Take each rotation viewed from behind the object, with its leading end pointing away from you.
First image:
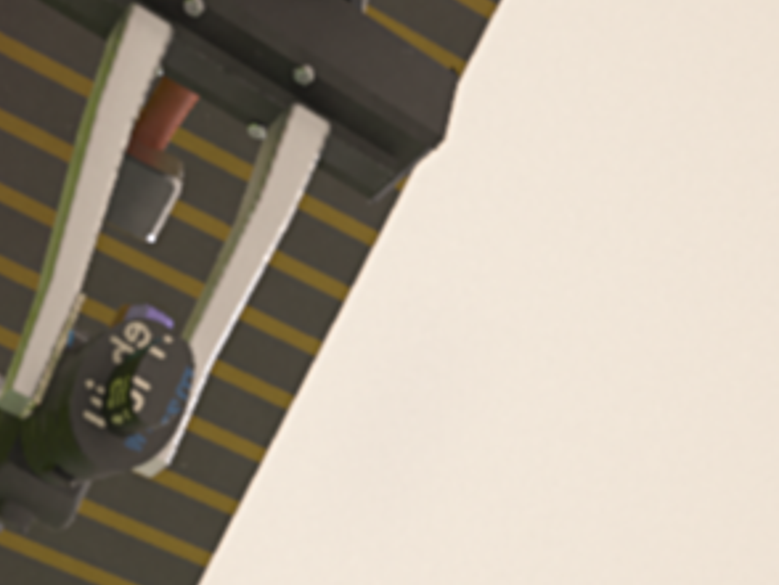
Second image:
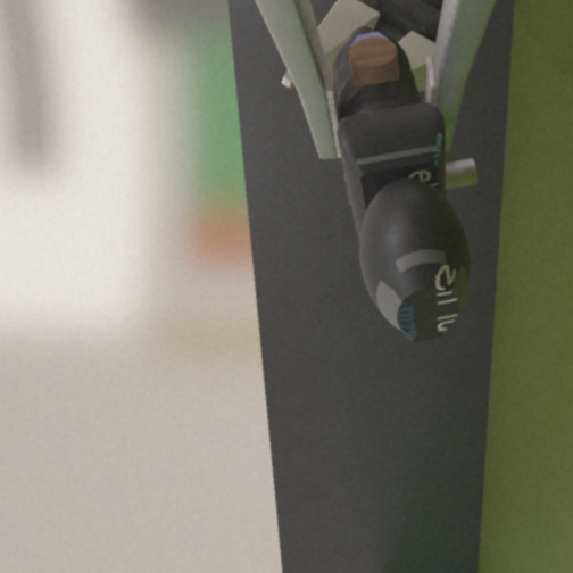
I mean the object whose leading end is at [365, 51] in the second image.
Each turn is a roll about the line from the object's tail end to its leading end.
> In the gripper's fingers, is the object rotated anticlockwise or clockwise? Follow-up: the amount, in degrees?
Anticlockwise, 3°
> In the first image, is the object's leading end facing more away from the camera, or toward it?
Toward
